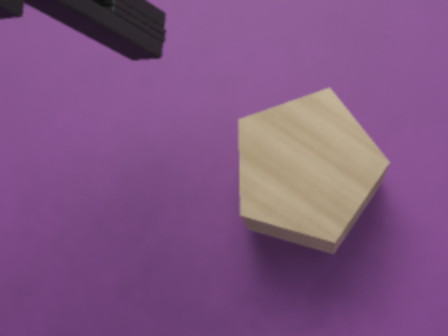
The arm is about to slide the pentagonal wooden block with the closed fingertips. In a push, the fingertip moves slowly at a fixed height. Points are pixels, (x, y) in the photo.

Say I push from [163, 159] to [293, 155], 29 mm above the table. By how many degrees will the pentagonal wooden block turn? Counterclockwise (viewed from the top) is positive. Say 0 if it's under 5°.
-11
